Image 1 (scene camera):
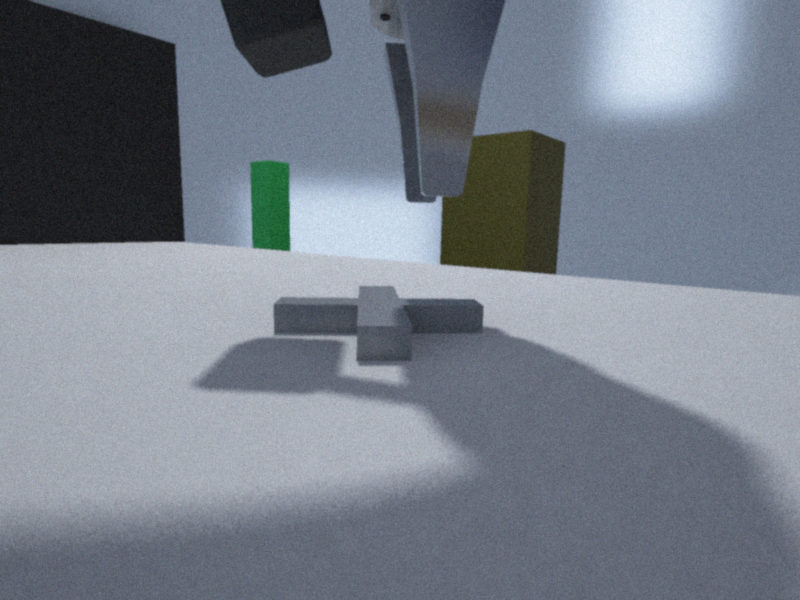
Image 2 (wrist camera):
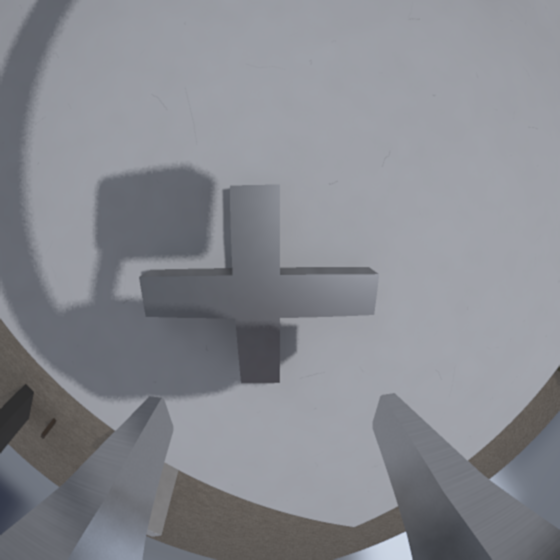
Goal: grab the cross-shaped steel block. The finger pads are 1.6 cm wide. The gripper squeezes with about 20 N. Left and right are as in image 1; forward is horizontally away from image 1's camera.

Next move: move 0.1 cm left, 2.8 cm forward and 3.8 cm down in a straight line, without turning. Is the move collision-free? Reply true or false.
true
